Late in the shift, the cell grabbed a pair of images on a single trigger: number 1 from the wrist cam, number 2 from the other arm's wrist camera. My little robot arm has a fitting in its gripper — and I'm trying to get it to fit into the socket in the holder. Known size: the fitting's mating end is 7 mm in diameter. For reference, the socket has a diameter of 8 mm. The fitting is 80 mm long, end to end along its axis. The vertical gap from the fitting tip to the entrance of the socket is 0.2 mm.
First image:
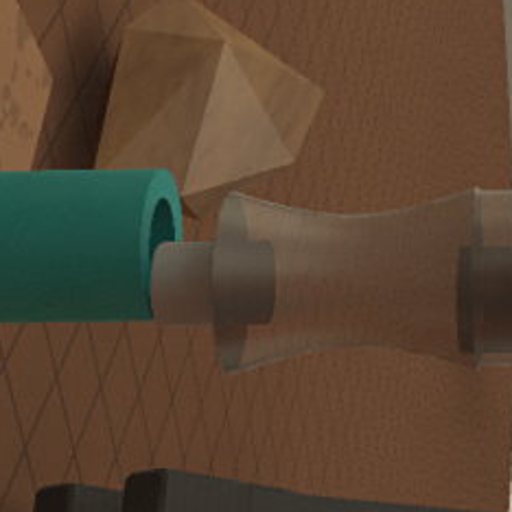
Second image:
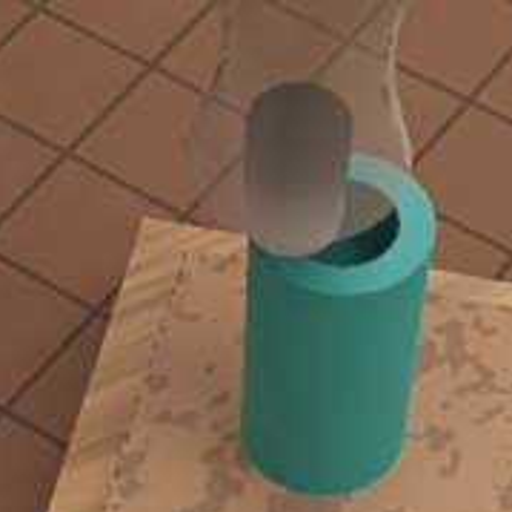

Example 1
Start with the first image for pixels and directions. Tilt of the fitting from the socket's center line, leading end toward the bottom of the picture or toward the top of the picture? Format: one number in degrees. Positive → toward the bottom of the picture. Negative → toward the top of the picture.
0
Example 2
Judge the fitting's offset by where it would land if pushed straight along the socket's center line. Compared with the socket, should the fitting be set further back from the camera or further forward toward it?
Further back
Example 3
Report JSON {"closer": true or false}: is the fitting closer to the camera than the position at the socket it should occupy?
{"closer": true}
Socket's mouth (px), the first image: (162,244)
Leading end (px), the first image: (160,284)
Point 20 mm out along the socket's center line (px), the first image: (399,241)
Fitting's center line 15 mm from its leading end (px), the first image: (341,280)
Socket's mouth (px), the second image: (342,222)
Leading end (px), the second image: (291,218)
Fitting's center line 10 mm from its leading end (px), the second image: (300,110)
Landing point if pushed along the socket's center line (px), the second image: (290,221)
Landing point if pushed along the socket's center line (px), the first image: (157,284)
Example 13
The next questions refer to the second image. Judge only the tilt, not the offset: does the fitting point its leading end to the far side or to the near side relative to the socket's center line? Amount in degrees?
Far side, 1°
